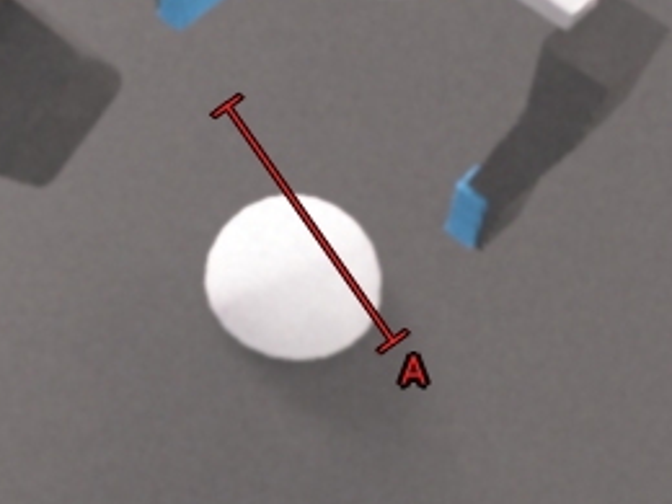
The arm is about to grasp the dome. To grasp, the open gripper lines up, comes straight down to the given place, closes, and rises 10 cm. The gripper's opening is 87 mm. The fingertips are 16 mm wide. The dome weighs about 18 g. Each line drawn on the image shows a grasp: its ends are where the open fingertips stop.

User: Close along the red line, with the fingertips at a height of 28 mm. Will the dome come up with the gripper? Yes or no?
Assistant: No
